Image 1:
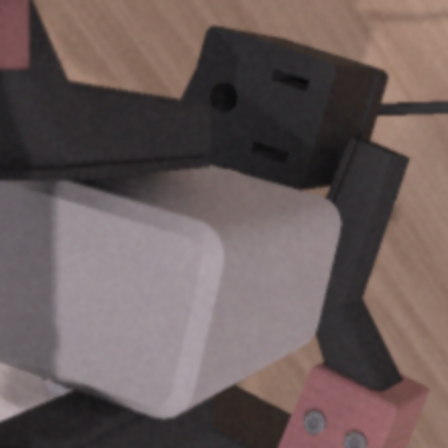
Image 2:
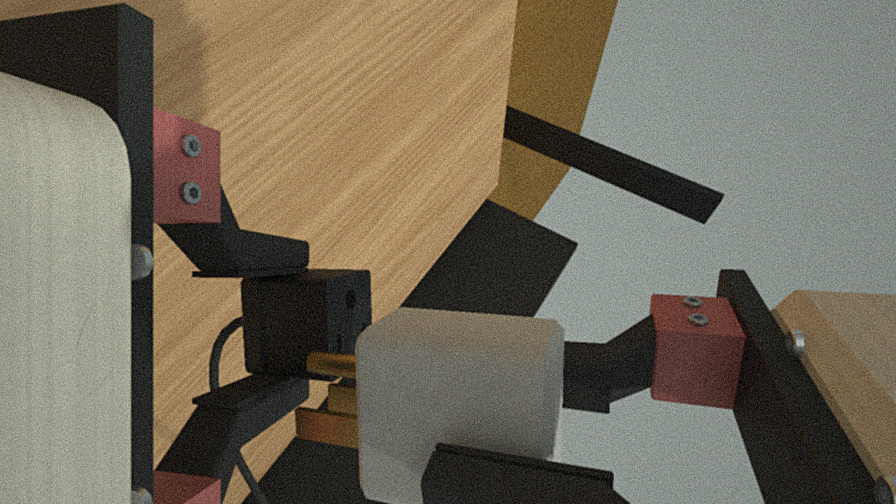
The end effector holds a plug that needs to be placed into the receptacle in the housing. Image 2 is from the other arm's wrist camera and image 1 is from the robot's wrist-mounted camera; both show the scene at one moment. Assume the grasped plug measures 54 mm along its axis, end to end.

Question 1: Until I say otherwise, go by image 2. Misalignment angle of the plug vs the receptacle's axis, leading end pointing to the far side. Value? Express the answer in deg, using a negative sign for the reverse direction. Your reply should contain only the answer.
-1
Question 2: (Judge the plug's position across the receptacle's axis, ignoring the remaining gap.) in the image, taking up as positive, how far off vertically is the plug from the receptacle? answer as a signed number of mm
-15.8 mm
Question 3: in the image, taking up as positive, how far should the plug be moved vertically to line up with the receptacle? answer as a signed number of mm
+15.8 mm
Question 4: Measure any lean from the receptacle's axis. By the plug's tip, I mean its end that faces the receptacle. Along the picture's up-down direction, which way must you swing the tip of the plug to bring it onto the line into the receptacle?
Downward
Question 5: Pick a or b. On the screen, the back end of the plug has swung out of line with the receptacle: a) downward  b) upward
a
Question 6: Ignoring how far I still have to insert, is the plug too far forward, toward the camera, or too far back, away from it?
It's too far forward.
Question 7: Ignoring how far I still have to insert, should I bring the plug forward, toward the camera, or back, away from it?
I should bring it back.
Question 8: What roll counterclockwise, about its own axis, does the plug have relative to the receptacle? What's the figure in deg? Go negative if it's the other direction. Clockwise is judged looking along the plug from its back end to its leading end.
3
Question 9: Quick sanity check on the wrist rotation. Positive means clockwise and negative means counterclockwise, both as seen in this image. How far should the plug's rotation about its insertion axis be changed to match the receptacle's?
3°
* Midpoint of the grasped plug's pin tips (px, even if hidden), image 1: [275, 232]
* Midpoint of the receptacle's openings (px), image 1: [253, 107]
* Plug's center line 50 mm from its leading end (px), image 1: [84, 282]
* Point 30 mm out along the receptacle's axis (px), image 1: [146, 103]
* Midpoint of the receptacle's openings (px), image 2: [351, 321]
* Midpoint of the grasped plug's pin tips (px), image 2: [312, 386]
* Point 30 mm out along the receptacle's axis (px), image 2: [462, 328]
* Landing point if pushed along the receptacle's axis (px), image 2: [311, 386]
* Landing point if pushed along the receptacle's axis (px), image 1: [276, 232]
